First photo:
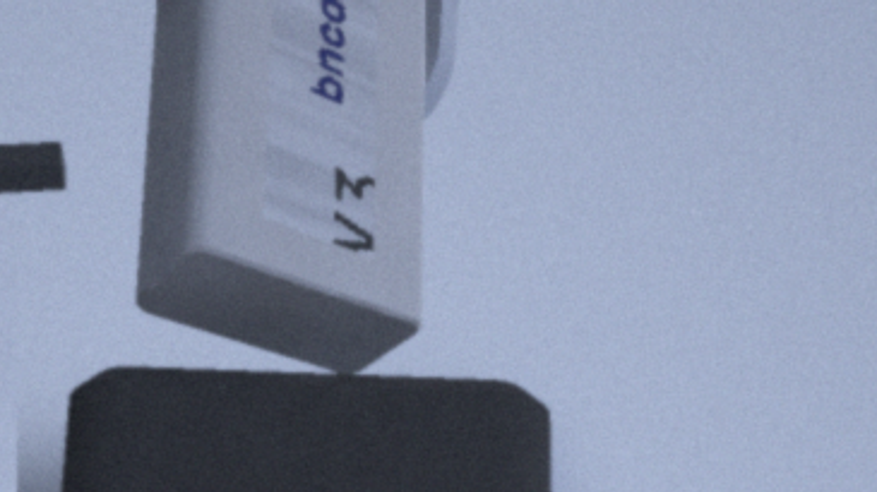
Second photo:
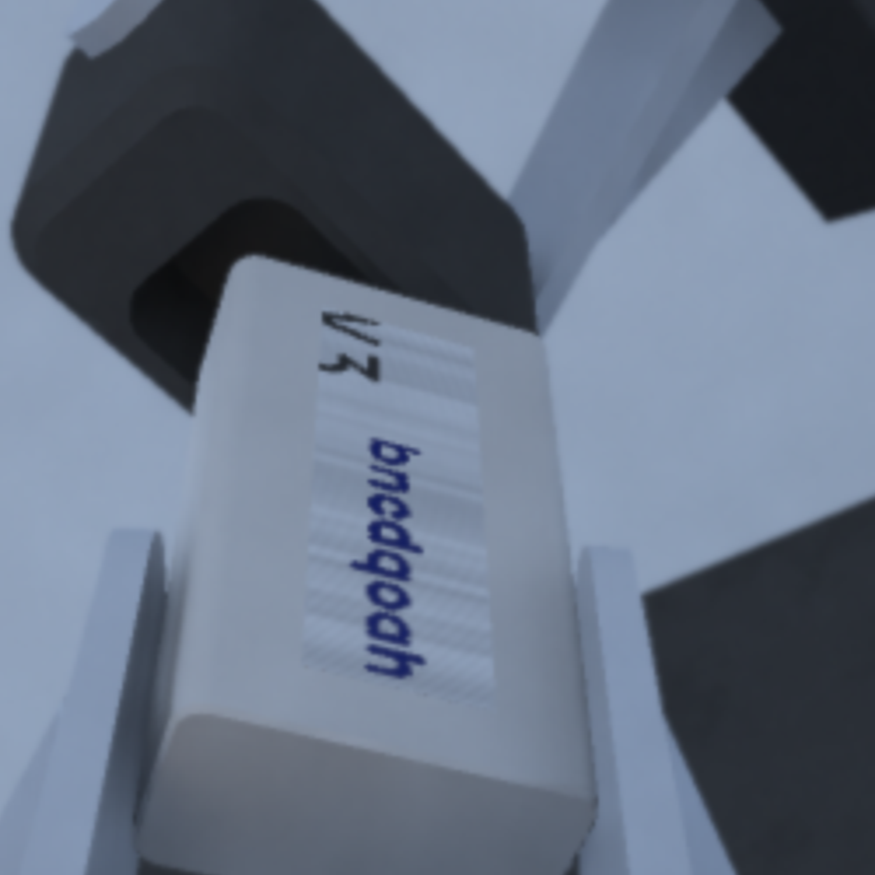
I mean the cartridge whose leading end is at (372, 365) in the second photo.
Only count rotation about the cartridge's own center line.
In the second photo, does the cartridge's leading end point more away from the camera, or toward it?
away

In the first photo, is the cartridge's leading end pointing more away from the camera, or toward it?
toward

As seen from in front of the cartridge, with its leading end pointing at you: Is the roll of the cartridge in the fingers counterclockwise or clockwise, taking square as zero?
counterclockwise
